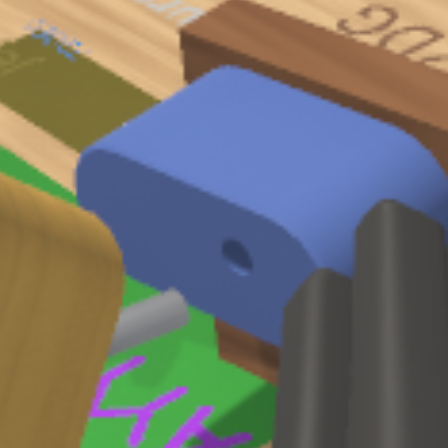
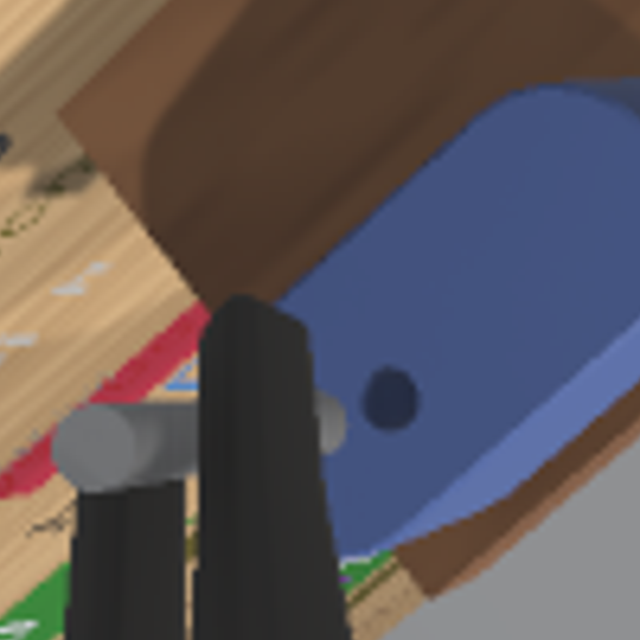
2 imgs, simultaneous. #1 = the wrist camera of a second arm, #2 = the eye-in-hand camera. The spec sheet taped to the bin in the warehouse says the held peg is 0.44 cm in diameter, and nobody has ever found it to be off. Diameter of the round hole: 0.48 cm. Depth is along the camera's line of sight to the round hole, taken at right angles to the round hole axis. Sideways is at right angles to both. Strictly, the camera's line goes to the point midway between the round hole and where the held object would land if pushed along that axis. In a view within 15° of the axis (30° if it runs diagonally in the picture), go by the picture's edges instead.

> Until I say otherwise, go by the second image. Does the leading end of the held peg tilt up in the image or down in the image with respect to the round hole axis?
Down
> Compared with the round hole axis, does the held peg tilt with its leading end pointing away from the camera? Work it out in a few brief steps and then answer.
If it were straight, the held peg would be seen about 25° from end-on
It's seen about 11° from end-on
Its back end leans 25 - 11 = 14° toward the camera, so its leading end points away from the camera
Answer: Yes
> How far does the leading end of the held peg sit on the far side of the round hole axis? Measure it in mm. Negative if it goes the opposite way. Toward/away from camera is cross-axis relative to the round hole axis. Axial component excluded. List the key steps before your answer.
The second image: leading end at (315, 423), round hole at (388, 399)
The first image: leading end at (178, 307), round hole at (236, 256)
Let g be the gap along the axis, d the offset away from the second image's camera, and s the offset downward in the second image
s ≈ 0.1 mm
In the second image it looks 5.3 mm out along the axis: 0.4 g + 0.92 d = 5.3
In the first image it looks 8.5 mm out along the axis: 0.83 g - 0.23 d - 0.52 s = 8.5
Solving: g = 10.6 mm, d = 1.1 mm
Answer: 1.1
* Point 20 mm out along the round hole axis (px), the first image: (112, 343)
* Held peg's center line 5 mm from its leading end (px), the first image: (140, 322)
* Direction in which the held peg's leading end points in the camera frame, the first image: [0.80, -0.26, 0.54]
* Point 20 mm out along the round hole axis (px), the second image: (272, 434)
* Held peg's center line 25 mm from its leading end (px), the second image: (234, 432)
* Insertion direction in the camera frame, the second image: [0.42, 0.01, 0.91]
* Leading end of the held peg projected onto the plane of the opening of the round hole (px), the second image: (376, 405)
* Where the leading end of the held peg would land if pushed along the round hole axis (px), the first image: (243, 262)
